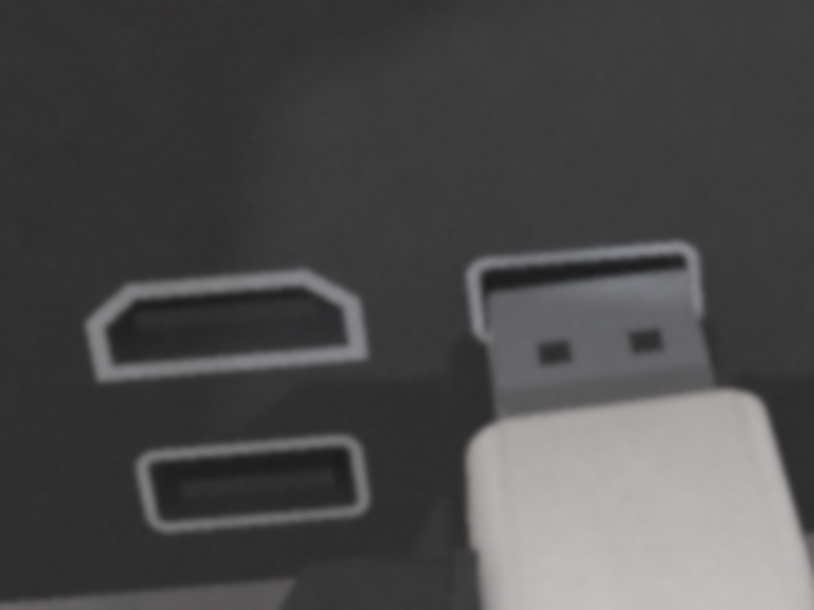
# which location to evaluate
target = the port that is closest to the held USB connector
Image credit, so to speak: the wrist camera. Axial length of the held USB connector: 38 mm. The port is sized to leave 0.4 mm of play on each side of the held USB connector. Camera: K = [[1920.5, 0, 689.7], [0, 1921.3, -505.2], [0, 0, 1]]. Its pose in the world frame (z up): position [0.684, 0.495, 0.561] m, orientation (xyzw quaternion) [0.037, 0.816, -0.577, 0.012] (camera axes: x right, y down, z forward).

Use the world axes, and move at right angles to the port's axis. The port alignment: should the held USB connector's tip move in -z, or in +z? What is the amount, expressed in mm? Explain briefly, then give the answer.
Move right ≈ -0.1 mm, along [-1.00, 0.00, -0.09]
Move away from the camera ≈ -0.3 mm, along [0.09, 0.00, -1.00]
z: -0.1 × -0.09 + -0.3 × -1.0 = 0.3 mm
So: 0.3 mm +z
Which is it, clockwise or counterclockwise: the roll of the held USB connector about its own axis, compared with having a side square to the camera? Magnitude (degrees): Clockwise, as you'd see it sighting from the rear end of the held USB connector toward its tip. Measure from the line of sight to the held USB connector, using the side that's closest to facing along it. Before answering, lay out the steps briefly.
Across its tip, its midline runs from (488, 321) to (685, 297)
Square to the camera, that would run from (489, 333) to (684, 285)
So it's rolled about 8° clockwise
So: 8° clockwise
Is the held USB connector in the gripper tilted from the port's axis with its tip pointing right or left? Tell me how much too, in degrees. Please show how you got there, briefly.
Tip at (587, 309)
20 mm back along its center line: (640, 586)
If it were straight, that would be at (585, 598)
The difference has a component of 54.5 px right
At about 19.77 px/mm, that's 54.5 / 19.77 = 2.8 mm
Its rear end leans asin(2.8 / 20) = 8° that way, so its tip points left
So: 8° left
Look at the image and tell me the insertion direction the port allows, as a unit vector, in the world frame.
[0.00, -1.00, 0.00]
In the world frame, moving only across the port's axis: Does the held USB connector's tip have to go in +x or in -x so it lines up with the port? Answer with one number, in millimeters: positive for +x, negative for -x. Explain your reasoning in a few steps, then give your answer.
Move right ≈ -0.1 mm, along [-1.00, 0.00, -0.09]
Move away from the camera ≈ -0.3 mm, along [0.09, 0.00, -1.00]
x: -0.1 × -1.0 + -0.3 × 0.09 = 0.1 mm
So: 0.1
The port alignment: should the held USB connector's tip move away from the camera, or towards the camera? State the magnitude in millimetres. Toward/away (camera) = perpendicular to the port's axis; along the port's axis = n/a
0.3 mm towards
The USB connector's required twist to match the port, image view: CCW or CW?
CCW
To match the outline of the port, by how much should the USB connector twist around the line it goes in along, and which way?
Anticlockwise, 4°.
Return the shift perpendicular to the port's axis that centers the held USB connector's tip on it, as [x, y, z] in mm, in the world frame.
[0.1, 0.0, 0.3]
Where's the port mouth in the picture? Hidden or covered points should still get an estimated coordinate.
(585, 293)
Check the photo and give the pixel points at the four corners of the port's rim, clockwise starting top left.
(476, 267), (687, 249), (692, 319), (485, 336)
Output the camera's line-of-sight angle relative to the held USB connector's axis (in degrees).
42
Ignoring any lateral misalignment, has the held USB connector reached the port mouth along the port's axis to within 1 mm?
Yes
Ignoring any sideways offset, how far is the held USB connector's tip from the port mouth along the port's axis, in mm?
1.0 mm
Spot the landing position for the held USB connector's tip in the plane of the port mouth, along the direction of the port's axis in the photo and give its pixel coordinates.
(587, 297)
